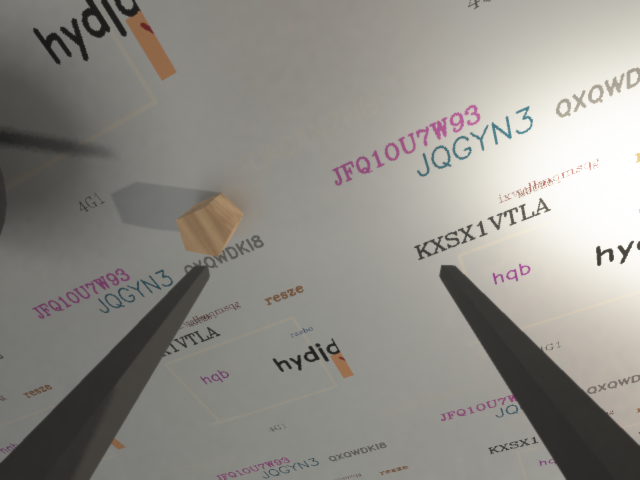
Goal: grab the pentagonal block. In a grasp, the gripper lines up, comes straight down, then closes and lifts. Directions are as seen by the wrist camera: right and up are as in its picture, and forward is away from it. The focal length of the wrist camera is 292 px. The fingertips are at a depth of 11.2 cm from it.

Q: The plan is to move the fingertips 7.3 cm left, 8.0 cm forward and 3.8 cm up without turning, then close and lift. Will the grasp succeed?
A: No

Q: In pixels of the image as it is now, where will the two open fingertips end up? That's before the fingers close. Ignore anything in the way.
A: (144, 200) and (279, 200)

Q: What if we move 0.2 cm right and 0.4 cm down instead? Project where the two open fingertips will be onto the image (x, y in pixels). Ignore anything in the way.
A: (212, 280) and (444, 279)

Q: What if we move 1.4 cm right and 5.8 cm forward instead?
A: (270, 260) and (422, 259)
